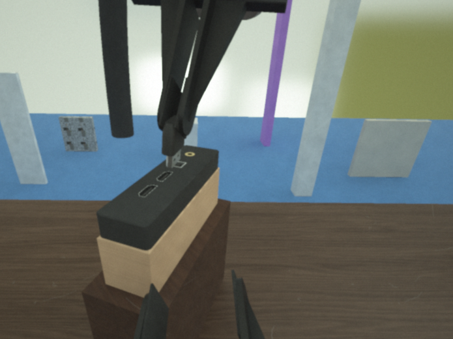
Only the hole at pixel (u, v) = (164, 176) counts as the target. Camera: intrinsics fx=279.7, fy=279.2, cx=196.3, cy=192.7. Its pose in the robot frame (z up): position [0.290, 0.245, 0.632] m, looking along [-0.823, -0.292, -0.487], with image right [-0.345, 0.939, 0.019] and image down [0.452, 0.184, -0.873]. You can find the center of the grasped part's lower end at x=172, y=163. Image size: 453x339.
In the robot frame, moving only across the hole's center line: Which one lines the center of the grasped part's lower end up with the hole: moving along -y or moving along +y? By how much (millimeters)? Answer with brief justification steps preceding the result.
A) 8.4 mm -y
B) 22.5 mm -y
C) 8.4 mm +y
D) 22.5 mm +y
Move right ≈ -5.6 mm, along [-0.44, 0.90, 0.00]
Move farther from the camera ≈ 7.7 mm, along [-0.90, -0.44, 0.00]
y: -5.6 × 0.9 + 7.7 × -0.44 = -8.4 mm
Answer: A

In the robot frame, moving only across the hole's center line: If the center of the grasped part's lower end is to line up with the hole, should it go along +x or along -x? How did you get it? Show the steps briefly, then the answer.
Move right ≈ -5.6 mm, along [-0.44, 0.90, 0.00]
Move farther from the camera ≈ 7.7 mm, along [-0.90, -0.44, 0.00]
x: -5.6 × -0.44 + 7.7 × -0.9 = -4.5 mm
Answer: -x

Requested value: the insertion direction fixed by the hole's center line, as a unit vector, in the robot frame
[0.00, 0.00, -1.00]

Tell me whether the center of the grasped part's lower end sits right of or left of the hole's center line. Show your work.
Lower end at x=172, y=163, hole at x=164, y=176
Gap along the axis ≈ 12.3 mm
Pushed straight in, it lands at x=173, y=181
Its miss has a component of 8.7 px right
Scale that way ≈ 1.57 px/mm
Offset = 8.7 / 1.57 = 5.5 mm
Answer: Right

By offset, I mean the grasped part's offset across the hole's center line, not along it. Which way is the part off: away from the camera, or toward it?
toward

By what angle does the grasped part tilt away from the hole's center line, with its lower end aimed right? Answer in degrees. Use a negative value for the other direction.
-4

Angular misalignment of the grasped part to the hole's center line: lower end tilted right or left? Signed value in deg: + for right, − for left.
-4

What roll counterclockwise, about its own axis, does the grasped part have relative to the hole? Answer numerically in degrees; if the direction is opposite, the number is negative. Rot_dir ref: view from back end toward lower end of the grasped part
4

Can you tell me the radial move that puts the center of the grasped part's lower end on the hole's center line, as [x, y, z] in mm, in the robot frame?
[-4.4, -8.4, 0.0]

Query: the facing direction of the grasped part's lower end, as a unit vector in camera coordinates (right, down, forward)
[-0.09, 0.84, 0.54]

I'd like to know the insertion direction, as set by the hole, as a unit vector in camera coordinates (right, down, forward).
[-0.02, 0.87, 0.49]

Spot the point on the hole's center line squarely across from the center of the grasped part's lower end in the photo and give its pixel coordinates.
x=163, y=158

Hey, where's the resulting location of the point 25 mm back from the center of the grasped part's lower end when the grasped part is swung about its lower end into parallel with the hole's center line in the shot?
x=171, y=122
